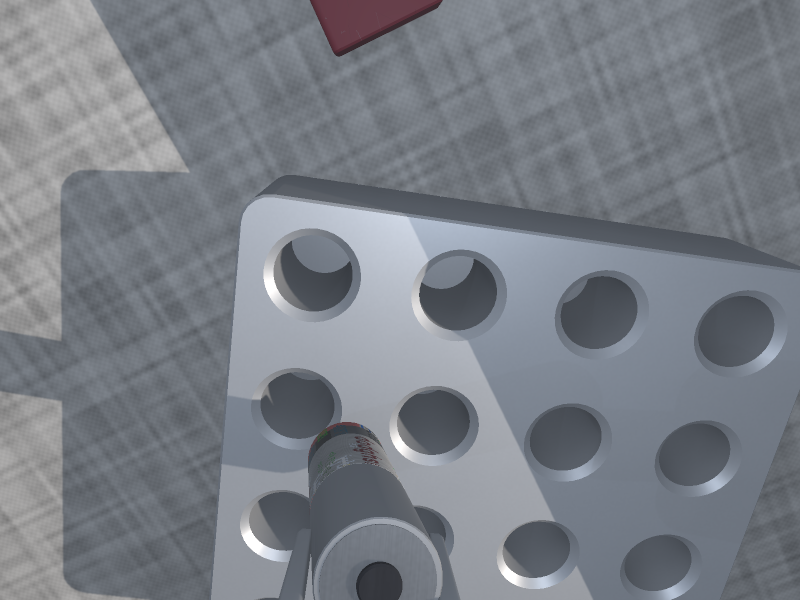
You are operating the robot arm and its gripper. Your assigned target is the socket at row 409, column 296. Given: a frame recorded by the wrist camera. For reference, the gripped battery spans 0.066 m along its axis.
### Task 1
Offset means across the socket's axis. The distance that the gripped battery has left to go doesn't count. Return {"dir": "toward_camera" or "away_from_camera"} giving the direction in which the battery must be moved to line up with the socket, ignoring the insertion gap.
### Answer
{"dir": "toward_camera"}
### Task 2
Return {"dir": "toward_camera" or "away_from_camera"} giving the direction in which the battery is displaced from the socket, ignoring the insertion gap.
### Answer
{"dir": "away_from_camera"}
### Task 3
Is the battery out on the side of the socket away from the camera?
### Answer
Yes
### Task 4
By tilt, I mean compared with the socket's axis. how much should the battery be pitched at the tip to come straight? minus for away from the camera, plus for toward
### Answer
+18°
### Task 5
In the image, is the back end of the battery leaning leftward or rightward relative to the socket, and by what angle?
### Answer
Rightward, 4°
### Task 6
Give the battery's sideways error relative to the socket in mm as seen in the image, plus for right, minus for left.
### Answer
+13.8 mm
